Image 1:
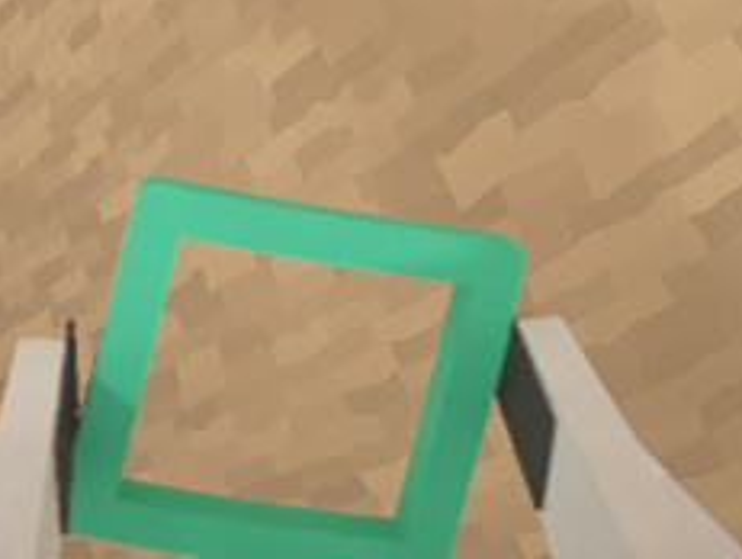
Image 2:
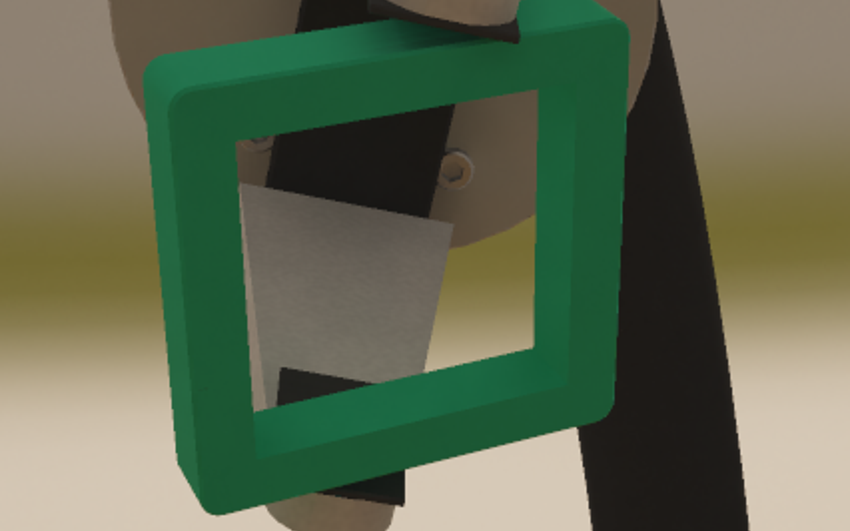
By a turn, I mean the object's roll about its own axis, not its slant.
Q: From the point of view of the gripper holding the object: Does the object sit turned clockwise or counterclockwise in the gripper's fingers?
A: clockwise
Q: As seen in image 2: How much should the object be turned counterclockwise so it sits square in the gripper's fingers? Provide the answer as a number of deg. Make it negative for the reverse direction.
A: -13
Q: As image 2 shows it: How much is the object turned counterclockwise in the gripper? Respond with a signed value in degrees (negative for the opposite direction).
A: 13
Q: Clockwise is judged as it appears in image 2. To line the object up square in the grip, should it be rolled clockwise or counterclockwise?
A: clockwise
